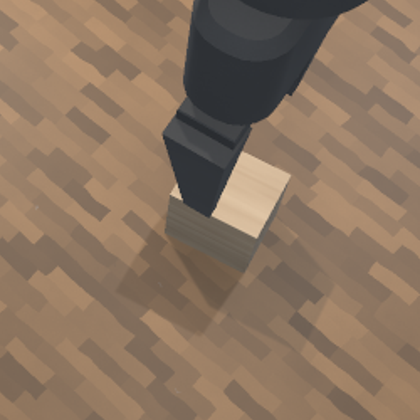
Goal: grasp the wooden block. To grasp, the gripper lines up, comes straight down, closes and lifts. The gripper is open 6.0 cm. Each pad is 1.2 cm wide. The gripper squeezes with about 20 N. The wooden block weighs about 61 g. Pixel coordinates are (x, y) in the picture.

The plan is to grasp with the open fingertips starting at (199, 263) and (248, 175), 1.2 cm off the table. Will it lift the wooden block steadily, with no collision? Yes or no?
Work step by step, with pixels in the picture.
Way in: clear.
The fingers overlap it by 3.9 cm from their tips.
Width at the pads: 4.0 cm
Once gripped, the pads press on it head-on.
Weight: about 61 g
Center of mass: (225, 205), 0.2 cm horizontally from the middle of where it's gripped
The pads can hold that.
Answer: Yes
